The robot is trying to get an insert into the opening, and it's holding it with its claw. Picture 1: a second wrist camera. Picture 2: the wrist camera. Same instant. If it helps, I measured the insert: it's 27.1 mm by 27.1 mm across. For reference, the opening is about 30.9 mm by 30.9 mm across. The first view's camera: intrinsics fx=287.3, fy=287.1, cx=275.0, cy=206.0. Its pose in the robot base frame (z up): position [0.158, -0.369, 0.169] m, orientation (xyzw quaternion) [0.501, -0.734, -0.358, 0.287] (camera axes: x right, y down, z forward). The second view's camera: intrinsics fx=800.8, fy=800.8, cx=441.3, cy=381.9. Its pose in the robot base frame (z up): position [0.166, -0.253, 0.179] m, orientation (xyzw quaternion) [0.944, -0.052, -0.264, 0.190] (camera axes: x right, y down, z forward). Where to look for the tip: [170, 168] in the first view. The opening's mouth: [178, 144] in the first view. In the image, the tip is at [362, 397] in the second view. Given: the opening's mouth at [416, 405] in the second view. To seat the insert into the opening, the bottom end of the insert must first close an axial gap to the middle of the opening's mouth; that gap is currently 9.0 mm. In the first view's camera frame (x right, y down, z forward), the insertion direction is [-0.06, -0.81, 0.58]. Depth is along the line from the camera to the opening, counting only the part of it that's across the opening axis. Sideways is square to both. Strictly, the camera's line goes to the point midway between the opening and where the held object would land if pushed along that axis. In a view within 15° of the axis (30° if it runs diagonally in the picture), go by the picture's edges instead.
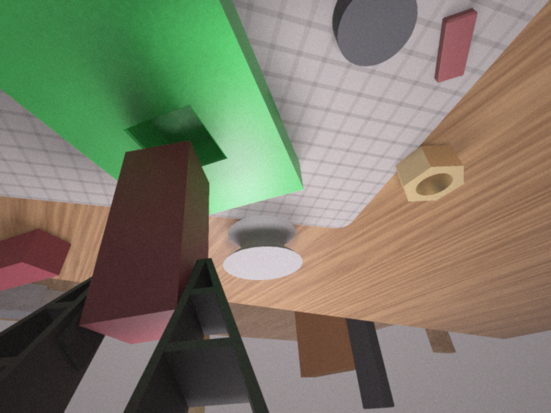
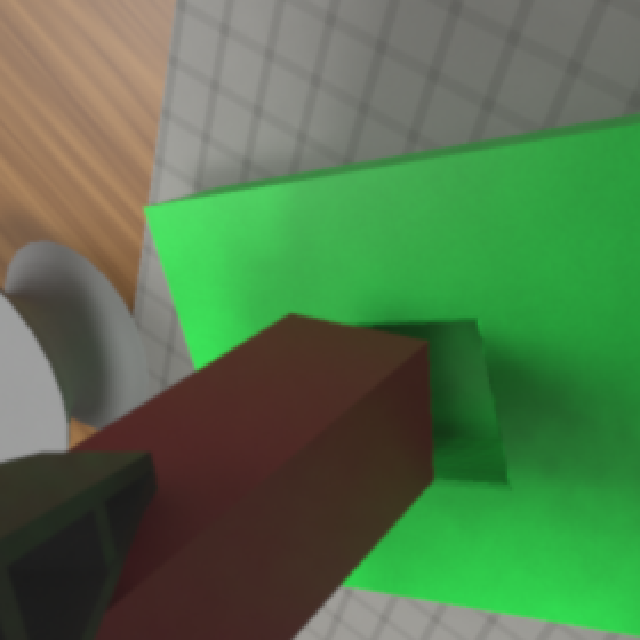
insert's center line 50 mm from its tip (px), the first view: [157, 272]
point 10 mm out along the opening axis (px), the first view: [175, 160]
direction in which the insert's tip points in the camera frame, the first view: [-0.12, -0.80, 0.59]
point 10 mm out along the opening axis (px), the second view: [387, 429]
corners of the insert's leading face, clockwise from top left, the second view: [290, 312], [428, 341], [434, 480], [308, 443]
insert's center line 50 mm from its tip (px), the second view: [145, 580]
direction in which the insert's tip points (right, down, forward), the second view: [0.47, -0.45, 0.76]
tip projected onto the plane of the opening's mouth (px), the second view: [390, 377]
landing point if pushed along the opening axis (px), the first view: [173, 154]
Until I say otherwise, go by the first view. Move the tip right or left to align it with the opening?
right
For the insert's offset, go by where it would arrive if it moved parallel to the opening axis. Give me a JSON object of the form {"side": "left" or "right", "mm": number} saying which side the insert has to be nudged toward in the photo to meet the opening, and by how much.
{"side": "right", "mm": 1.2}
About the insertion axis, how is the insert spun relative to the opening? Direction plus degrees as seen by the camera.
CW 13°
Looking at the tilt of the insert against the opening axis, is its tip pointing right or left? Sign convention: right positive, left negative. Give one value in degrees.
-3
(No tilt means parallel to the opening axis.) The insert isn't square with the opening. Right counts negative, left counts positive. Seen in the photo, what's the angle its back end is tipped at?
-3°
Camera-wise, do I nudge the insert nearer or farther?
nearer
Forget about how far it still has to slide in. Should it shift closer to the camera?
Yes
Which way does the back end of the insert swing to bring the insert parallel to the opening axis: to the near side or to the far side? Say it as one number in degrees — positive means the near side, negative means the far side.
-2
